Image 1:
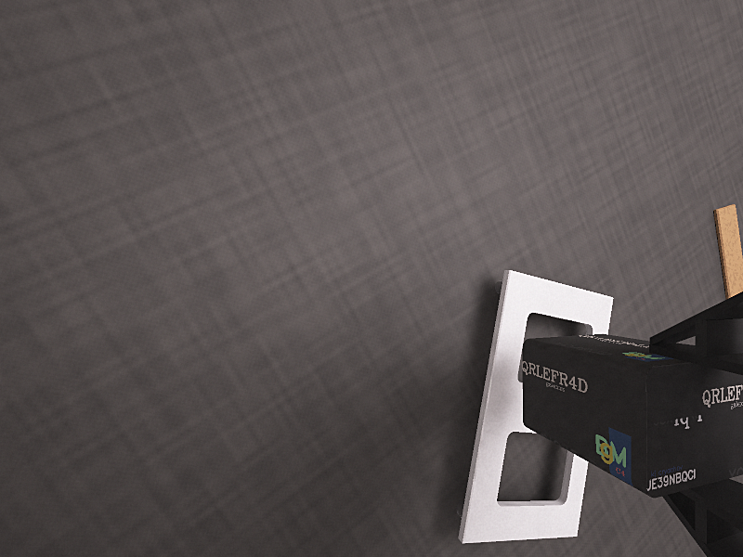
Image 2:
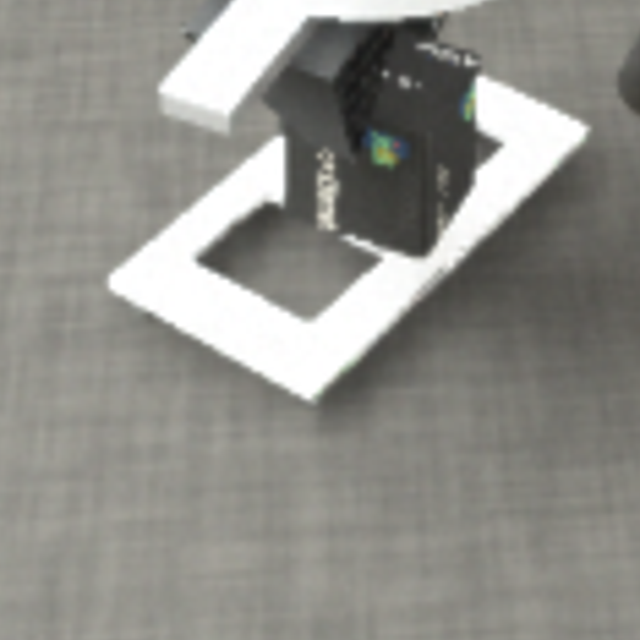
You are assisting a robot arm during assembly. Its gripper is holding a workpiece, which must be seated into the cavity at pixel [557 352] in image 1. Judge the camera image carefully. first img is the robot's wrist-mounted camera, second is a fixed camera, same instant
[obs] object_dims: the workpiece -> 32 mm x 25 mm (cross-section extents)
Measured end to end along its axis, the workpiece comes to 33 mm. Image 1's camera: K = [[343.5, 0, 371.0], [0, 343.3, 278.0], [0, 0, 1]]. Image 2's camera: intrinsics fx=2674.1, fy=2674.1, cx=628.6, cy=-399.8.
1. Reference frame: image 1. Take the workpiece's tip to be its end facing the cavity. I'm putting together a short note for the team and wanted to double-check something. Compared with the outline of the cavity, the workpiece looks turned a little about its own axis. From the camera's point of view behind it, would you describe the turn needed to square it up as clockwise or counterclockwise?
Clockwise
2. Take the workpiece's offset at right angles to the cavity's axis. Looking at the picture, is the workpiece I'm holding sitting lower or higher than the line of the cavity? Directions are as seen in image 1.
lower
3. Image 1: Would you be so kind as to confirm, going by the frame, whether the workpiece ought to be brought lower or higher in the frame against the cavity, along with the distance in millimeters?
Higher, 7.2 mm
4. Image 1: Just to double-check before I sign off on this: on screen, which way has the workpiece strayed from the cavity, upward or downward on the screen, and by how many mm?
Downward, 7.2 mm
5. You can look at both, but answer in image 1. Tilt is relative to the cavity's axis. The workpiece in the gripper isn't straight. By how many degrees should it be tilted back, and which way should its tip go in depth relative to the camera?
2.4°, tip toward the camera
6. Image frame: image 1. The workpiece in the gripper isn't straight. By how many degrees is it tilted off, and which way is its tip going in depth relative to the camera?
2.4°, tip away from the camera
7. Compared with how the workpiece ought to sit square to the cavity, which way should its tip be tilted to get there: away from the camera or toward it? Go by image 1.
Toward it
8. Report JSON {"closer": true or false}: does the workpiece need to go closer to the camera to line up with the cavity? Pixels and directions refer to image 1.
{"closer": false}
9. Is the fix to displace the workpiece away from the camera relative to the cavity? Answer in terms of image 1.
Yes
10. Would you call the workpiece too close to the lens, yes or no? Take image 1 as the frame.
Yes
